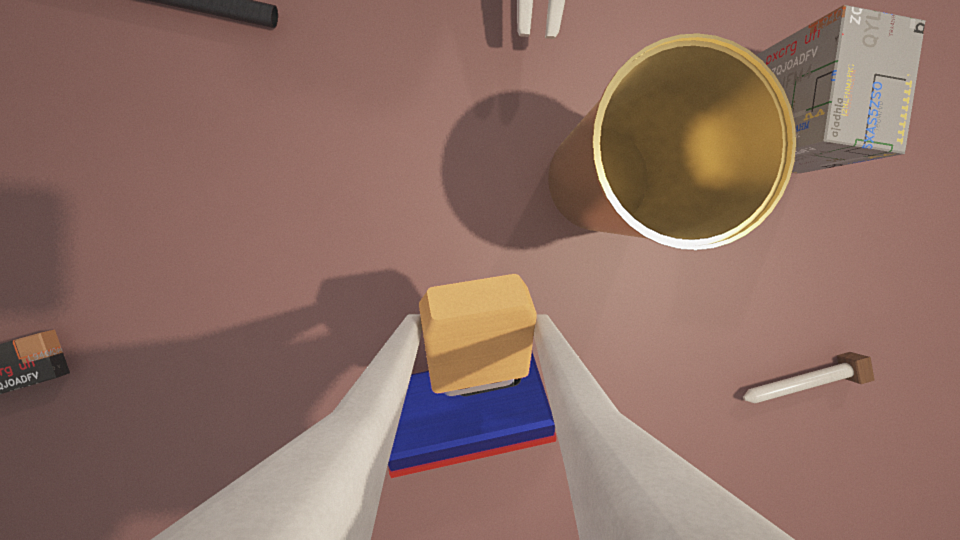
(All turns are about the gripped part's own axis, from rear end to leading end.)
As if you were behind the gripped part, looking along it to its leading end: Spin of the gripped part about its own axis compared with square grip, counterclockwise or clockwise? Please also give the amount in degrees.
11.8° counterclockwise

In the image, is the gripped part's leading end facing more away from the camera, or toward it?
away

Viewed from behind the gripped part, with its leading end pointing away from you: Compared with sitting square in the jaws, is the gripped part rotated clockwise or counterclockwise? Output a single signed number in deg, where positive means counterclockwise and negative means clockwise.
+11.8
